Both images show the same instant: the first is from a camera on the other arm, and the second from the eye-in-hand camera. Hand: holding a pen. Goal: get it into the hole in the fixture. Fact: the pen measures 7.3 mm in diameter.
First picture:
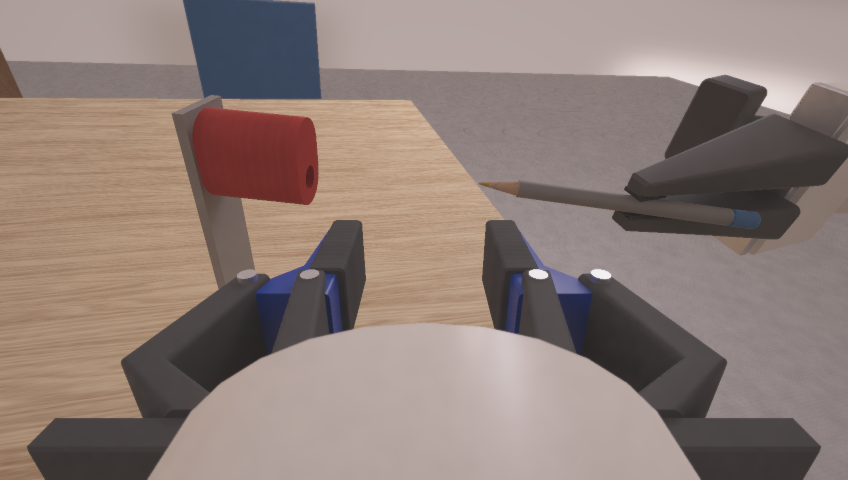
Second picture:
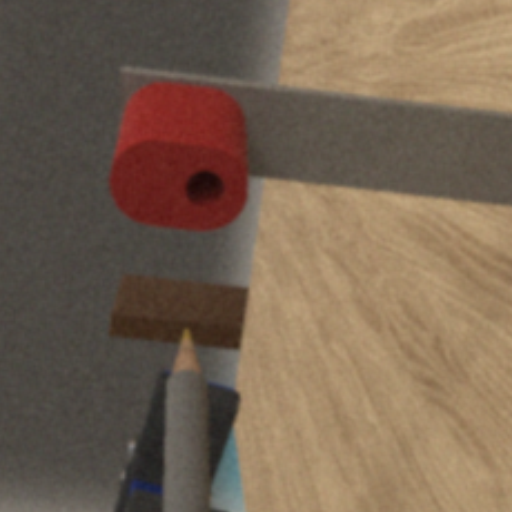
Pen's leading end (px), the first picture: (478, 183)
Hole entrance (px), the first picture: (310, 177)
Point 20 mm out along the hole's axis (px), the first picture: (355, 182)
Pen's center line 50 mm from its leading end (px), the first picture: (594, 199)
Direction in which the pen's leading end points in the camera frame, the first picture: [-0.99, -0.14, 0.02]
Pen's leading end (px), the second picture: (186, 330)
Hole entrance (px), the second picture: (205, 189)
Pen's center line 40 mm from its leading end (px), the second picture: (186, 476)
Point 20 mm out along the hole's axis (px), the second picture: (203, 225)
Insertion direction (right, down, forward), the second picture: [0.04, -0.65, 0.76]
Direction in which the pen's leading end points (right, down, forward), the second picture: [0.00, -0.65, 0.76]
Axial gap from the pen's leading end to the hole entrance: 73 mm
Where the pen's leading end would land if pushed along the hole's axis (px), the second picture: (196, 168)
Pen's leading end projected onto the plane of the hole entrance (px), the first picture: (313, 166)
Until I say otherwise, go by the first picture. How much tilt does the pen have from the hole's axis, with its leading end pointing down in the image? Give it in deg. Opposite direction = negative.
-1.8
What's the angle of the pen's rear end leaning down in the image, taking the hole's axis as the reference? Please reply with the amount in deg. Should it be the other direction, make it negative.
1.8
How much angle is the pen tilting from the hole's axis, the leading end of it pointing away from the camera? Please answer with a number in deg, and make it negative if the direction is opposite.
-1.0
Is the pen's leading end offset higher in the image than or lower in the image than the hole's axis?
Higher
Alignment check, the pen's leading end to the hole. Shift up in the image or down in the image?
Down
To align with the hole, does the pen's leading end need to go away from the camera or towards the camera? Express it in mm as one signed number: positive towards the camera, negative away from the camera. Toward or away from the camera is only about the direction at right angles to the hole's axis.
4
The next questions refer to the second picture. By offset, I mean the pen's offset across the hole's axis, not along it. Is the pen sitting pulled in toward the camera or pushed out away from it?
Pulled in toward the camera, 6 mm.
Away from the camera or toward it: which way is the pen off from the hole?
toward
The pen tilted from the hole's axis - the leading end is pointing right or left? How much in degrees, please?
Left, 2.0 deg
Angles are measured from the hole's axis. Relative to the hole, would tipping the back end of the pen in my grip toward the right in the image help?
No
